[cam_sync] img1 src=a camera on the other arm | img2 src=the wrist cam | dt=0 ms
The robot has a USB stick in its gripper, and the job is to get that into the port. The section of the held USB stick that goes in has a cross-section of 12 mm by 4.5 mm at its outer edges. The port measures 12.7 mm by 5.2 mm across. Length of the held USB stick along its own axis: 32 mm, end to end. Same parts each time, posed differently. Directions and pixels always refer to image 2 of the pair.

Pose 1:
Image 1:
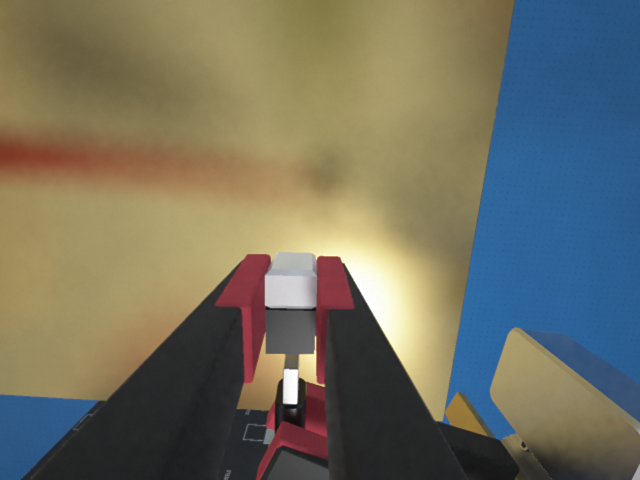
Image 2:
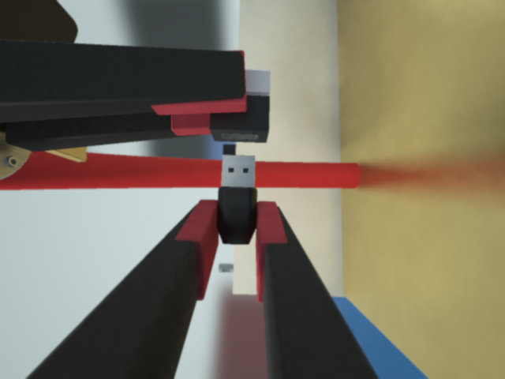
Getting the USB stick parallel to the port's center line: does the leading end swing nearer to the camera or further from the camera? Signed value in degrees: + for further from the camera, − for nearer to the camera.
0
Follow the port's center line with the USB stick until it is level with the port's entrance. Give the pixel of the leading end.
(239, 136)
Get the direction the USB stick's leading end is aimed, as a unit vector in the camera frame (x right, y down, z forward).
[0.03, -0.99, 0.12]
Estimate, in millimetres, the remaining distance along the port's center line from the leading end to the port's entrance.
7.7 mm

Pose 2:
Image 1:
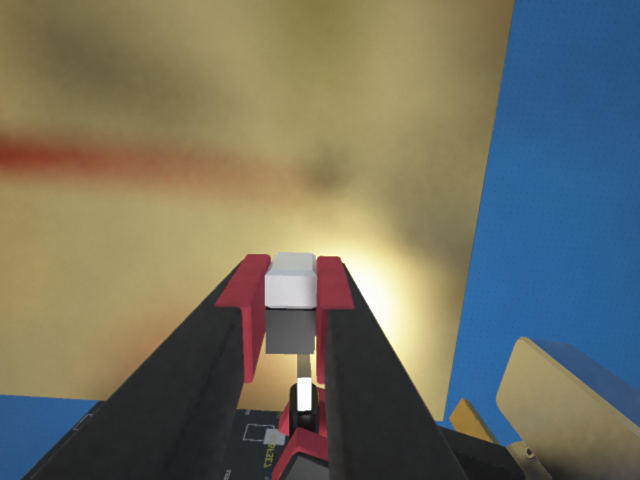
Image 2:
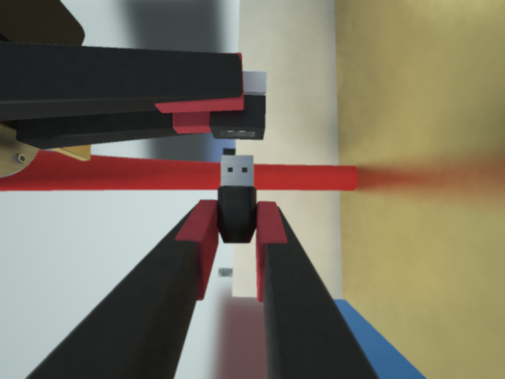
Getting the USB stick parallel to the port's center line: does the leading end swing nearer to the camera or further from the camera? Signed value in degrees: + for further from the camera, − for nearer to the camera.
-2
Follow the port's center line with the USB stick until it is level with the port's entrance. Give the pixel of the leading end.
(238, 130)
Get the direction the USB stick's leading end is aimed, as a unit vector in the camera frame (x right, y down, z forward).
[0.00, -0.99, 0.16]
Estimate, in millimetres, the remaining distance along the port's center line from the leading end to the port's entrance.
10.5 mm
